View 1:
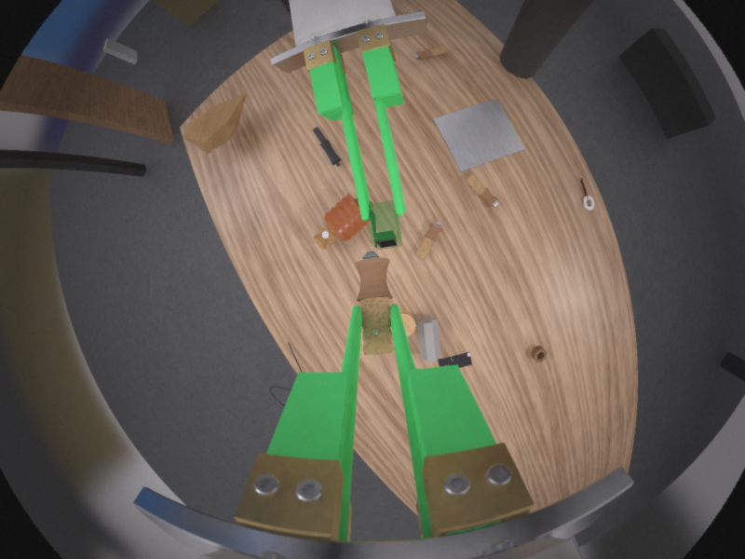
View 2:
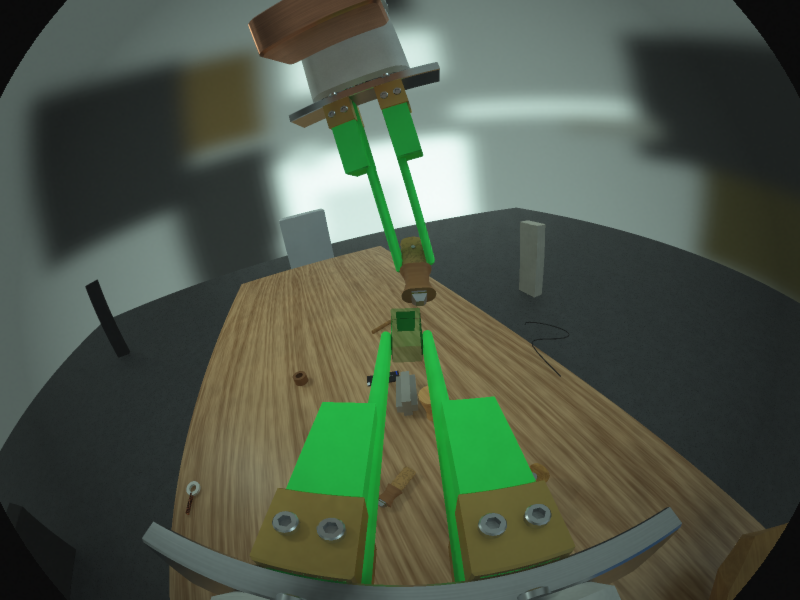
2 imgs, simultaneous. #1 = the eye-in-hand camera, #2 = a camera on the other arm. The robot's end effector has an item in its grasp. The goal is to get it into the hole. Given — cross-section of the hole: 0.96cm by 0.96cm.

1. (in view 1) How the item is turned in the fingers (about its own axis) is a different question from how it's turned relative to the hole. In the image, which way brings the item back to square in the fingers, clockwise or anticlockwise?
clockwise
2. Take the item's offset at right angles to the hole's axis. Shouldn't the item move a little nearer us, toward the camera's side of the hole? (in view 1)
No
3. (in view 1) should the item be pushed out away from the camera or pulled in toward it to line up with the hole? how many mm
pushed out away from the camera, 2.4 mm
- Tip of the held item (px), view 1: (371, 252)
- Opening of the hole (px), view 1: (387, 243)
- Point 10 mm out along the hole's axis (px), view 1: (388, 260)
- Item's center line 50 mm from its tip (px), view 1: (377, 342)
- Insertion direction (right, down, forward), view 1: [-0.05, -0.97, 0.23]
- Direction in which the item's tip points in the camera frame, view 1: [-0.06, -0.96, 0.26]
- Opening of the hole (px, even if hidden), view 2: (405, 317)
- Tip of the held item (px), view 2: (420, 303)
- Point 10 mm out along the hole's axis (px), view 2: (404, 303)
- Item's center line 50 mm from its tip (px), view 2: (412, 246)
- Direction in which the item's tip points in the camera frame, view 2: [0.05, 0.76, -0.64]
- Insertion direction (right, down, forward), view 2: [0.03, 0.74, -0.67]
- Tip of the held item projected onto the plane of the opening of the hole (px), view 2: (420, 311)
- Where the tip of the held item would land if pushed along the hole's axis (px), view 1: (371, 243)
